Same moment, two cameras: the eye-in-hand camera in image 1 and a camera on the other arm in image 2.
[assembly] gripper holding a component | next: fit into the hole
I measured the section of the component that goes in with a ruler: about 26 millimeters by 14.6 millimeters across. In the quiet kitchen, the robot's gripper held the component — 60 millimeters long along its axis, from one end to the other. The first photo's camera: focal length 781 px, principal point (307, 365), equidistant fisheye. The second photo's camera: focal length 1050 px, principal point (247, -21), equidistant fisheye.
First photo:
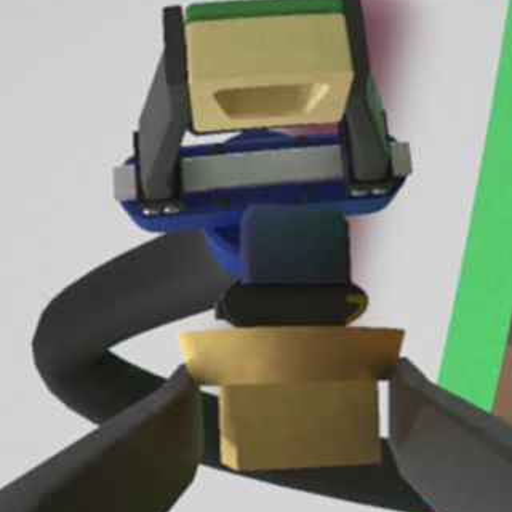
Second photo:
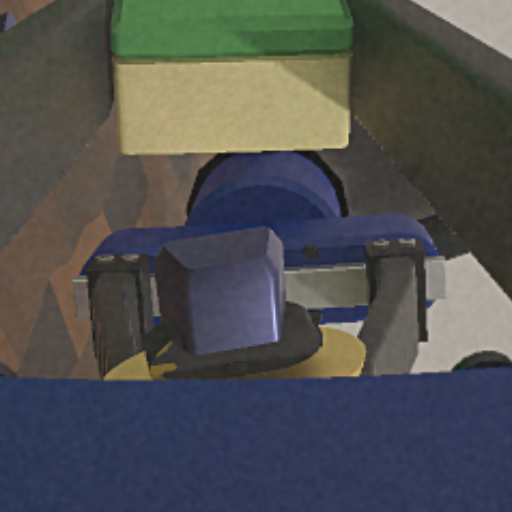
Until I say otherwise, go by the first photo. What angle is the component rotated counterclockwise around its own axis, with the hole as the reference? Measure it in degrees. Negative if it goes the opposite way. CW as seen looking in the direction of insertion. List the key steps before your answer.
Across its tip, its midline runs from (247, 209) to (331, 211)
Matched to the hole, that would run from (246, 211) to (332, 210)
So it's rolled about 9° clockwise
Answer: -9

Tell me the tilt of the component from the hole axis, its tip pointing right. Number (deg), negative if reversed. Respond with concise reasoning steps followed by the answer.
Tip at (289, 210)
50 mm back along its center line: (296, 419)
If it were straight, that would be at (313, 418)
The difference has a component of 17.0 px left
At about 4.32 px/mm, that's 17.0 / 4.32 = 3.9 mm
Its tail end leans asin(3.9 / 50) = 4° that way, so its tip points right
Answer: 4

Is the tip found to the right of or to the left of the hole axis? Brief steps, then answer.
Tip at (289, 210), hole at (270, 102)
Gap along the axis ≈ 29.1 mm
Pushed straight in, it lands at (277, 104)
Its miss has a component of 7.5 px right
Scale that way ≈ 3.98 px/mm
Offset = 7.5 / 3.98 = 1.9 mm
Answer: right

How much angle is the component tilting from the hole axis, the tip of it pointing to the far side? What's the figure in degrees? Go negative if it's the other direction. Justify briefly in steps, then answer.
If it were straight, the component would be seen about 70° from end-on
It's seen about 76° from end-on
Its tail end leans 76 - 70 = 6° to the far side, so its tip points to the near side
Answer: -6

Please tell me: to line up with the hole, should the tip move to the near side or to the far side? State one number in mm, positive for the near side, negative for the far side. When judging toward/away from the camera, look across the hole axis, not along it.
1.7

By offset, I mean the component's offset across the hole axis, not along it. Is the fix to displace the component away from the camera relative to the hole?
No
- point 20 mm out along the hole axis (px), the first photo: (277, 174)
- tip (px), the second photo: (221, 248)
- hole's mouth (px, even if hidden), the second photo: (230, 111)
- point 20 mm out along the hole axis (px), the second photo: (231, 204)
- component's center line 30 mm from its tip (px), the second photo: (234, 372)
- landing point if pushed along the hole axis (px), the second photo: (219, 116)

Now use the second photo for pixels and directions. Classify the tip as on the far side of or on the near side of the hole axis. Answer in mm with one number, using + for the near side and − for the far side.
1.6
